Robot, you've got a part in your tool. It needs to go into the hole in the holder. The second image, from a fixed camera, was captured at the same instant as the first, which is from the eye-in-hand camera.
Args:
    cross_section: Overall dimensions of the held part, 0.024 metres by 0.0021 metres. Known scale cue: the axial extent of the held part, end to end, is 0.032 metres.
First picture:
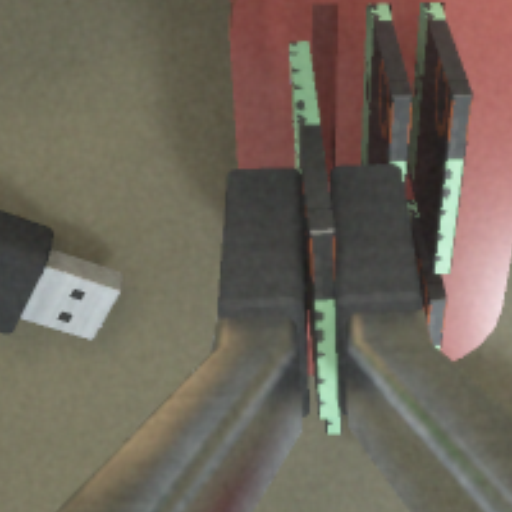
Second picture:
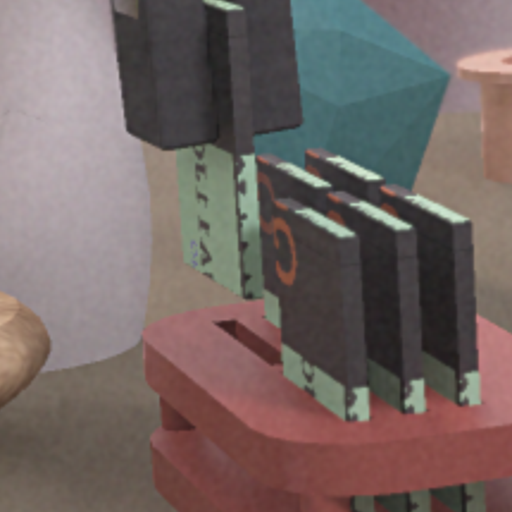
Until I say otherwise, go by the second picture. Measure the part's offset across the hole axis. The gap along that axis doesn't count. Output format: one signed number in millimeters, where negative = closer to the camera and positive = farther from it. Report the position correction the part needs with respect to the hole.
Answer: 0.8
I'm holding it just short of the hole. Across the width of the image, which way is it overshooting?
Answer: To the left.
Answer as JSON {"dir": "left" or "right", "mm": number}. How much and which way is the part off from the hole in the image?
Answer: {"dir": "left", "mm": 2.9}
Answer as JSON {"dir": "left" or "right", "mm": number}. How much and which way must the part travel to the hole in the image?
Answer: {"dir": "right", "mm": 2.9}
